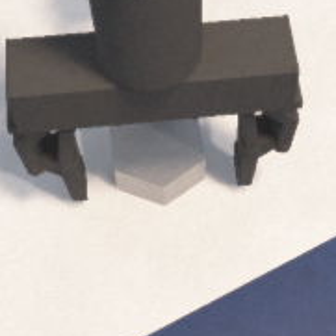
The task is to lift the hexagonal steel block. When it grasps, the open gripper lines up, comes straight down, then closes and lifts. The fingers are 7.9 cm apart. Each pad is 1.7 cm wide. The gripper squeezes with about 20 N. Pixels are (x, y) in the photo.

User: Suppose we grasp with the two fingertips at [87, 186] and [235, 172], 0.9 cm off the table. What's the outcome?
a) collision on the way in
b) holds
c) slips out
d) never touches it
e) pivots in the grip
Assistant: b
